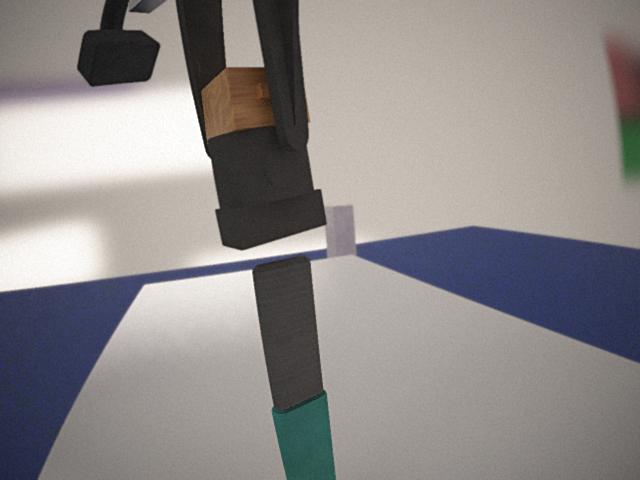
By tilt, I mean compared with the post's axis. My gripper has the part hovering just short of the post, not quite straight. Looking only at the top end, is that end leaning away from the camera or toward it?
Toward the camera.
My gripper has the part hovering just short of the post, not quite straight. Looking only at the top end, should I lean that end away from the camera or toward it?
Away from the camera.
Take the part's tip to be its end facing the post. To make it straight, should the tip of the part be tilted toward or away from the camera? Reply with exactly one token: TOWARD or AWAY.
TOWARD
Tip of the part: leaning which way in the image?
Right
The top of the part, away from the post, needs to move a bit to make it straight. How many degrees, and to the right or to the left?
5° to the right
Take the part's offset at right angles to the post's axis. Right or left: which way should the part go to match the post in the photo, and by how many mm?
Right, 1 mm
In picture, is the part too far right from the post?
No
